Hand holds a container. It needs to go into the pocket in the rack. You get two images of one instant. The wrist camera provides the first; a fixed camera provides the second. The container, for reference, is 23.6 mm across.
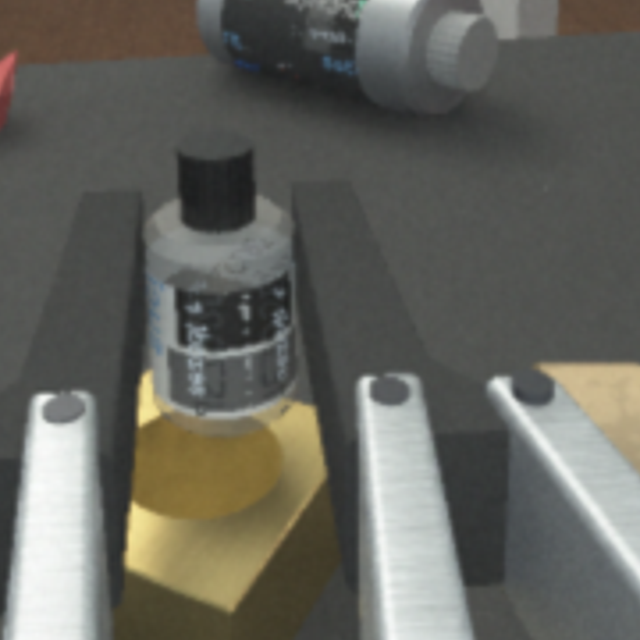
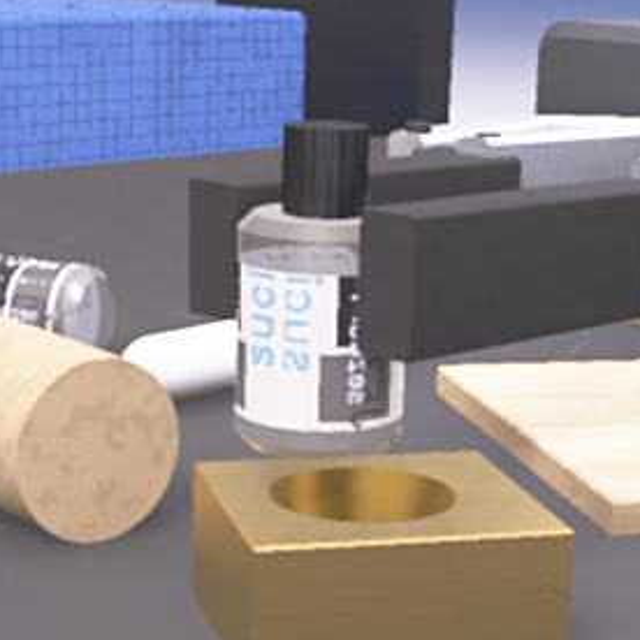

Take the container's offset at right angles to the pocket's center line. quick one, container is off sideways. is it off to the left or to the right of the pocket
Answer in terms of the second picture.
to the left
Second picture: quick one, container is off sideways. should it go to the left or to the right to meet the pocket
to the right
